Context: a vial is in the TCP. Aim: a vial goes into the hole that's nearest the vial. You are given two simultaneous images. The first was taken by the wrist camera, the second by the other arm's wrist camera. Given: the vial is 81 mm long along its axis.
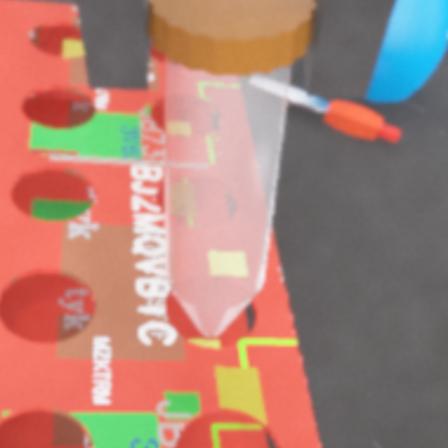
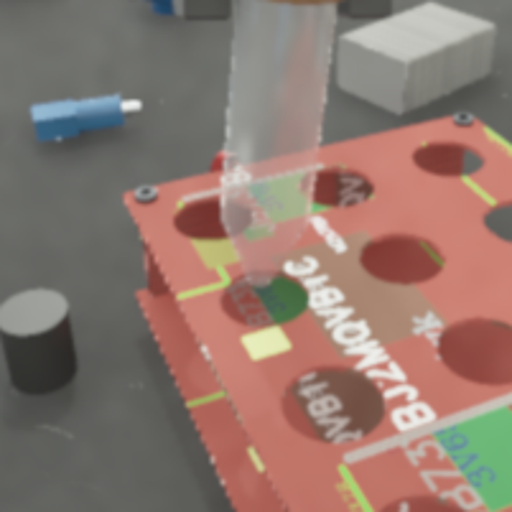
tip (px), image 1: (210, 327)
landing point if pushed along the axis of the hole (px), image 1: (210, 329)
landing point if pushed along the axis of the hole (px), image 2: (258, 282)
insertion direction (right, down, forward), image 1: [-0.14, 0.71, 0.69]
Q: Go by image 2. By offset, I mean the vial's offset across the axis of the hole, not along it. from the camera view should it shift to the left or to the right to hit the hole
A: to the right
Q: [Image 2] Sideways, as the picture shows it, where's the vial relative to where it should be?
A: Too far left
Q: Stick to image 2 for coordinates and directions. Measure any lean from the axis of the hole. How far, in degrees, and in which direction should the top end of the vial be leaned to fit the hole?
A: 7° to the left
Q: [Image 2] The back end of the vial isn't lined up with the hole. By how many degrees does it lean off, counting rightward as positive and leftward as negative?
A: +7°
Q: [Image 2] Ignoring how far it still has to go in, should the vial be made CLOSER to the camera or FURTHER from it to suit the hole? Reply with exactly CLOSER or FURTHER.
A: CLOSER
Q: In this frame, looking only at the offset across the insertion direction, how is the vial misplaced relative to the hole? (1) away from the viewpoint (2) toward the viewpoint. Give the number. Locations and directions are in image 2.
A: 1
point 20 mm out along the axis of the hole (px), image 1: (225, 249)
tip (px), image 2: (258, 280)
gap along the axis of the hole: 0.6 mm
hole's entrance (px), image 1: (210, 309)
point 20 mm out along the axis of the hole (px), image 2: (262, 229)
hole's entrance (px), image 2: (265, 297)
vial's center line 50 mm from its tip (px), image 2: (277, 95)
